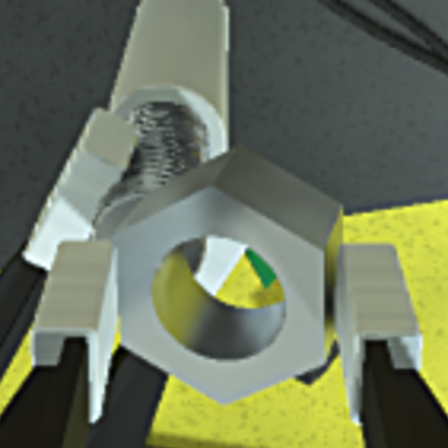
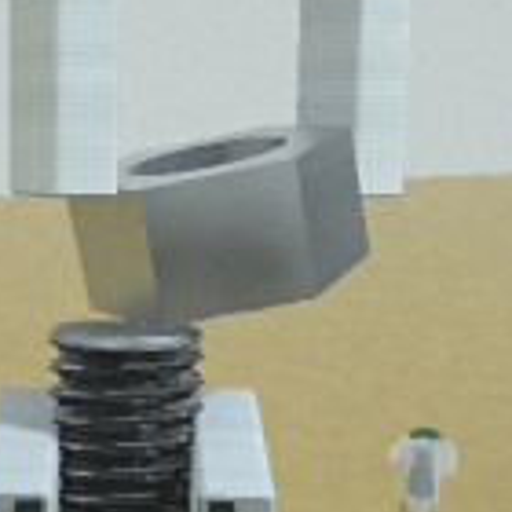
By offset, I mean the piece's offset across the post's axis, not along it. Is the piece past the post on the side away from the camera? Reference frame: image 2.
Yes
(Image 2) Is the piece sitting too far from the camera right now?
Yes
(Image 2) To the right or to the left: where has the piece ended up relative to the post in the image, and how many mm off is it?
To the right, 13.1 mm
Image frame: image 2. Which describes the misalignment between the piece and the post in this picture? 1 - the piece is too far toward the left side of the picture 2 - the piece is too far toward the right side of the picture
2
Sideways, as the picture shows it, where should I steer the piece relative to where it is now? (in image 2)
Further left
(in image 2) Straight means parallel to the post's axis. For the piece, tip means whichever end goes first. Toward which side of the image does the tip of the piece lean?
Right
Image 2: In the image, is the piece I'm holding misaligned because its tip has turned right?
Yes
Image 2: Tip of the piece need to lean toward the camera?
Yes
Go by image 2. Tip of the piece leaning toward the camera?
No
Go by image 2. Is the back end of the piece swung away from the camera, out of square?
No
